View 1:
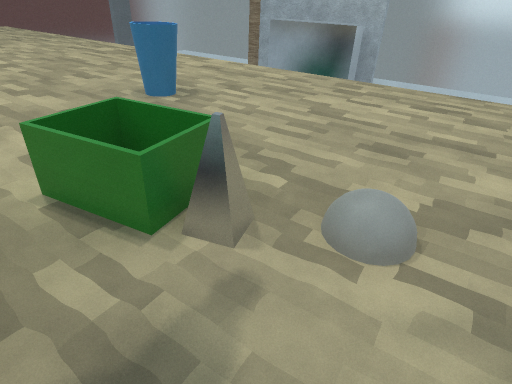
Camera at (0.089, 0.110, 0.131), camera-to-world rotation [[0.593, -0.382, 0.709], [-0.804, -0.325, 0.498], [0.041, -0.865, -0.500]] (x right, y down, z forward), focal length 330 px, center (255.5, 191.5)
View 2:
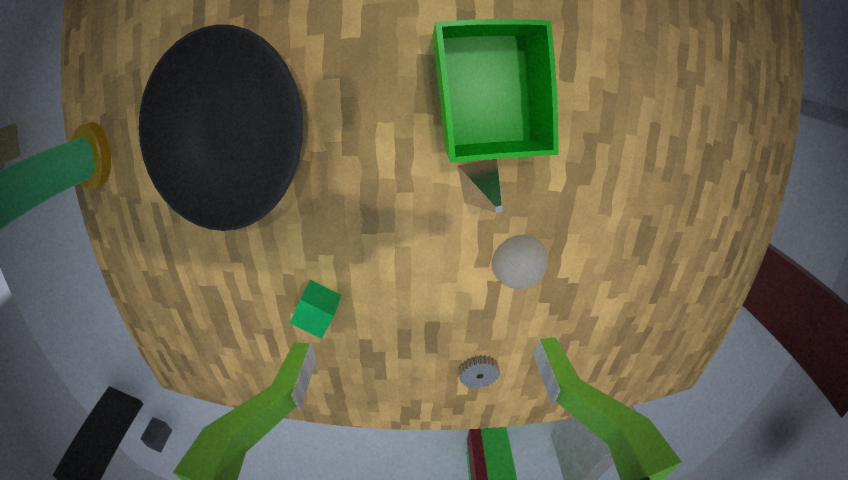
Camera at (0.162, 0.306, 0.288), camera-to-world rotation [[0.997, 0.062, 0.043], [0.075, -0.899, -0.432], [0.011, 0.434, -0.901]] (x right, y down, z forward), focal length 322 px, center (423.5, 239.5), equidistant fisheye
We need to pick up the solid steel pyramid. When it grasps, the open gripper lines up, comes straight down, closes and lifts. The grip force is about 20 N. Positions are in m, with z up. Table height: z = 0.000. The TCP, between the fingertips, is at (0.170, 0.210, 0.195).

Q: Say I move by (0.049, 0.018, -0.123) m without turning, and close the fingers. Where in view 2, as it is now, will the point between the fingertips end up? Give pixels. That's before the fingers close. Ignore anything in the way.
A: (490, 212)

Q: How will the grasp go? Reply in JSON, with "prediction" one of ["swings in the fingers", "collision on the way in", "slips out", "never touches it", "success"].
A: {"prediction": "success"}
